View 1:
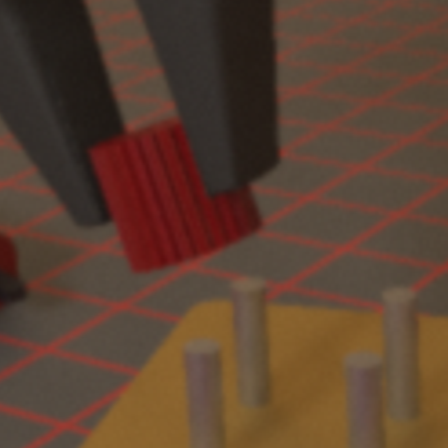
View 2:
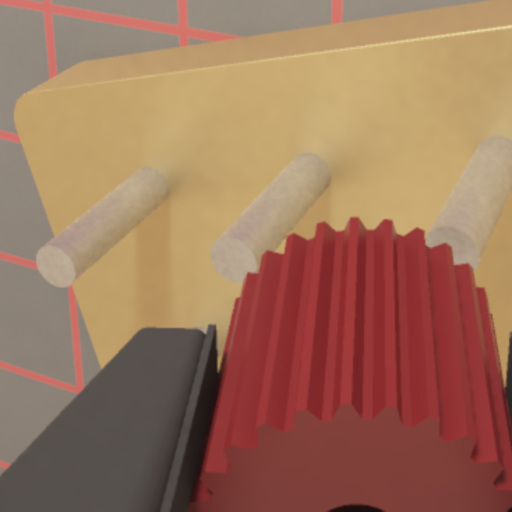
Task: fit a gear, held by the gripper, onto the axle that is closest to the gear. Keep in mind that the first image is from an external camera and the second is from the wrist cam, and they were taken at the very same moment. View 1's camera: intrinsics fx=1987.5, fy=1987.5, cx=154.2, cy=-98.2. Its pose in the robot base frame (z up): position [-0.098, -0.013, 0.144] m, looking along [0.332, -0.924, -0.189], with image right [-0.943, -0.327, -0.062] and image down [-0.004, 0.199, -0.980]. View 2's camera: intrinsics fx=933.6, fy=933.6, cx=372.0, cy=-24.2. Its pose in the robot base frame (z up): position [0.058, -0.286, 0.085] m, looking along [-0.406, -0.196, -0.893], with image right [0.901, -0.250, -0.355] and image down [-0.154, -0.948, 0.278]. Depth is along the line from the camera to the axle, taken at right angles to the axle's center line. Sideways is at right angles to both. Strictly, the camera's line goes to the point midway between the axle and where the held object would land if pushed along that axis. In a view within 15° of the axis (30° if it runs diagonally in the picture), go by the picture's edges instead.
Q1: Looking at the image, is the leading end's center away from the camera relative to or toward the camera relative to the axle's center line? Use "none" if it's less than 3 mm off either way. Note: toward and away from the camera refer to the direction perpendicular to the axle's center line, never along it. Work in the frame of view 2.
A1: none
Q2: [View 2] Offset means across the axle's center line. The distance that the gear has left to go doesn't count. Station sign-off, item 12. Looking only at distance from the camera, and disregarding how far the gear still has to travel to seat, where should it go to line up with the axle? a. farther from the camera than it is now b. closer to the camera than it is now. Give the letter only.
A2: a
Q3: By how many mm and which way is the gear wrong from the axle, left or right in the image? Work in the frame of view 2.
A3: 4.3 mm left
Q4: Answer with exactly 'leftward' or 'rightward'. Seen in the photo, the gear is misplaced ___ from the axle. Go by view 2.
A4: leftward
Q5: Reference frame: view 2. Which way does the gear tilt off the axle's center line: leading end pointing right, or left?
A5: left
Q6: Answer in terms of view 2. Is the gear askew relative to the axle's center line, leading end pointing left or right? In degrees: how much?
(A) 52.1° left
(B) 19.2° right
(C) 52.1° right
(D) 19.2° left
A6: D
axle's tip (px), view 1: x=201, y=346
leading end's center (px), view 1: x=197, y=248
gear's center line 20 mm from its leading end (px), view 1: x=161, y=144
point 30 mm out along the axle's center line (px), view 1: x=192, y=192
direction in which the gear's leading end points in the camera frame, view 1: [0.33, 0.94, -0.04]
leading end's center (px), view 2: x=362, y=329
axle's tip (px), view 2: x=451, y=252
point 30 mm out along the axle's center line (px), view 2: x=357, y=433
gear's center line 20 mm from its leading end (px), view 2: x=357, y=503
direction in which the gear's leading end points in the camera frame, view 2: [0.01, -0.32, 0.95]
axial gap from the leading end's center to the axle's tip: 21.1 mm
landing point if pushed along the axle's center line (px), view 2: x=427, y=220
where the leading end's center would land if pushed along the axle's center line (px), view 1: x=204, y=356
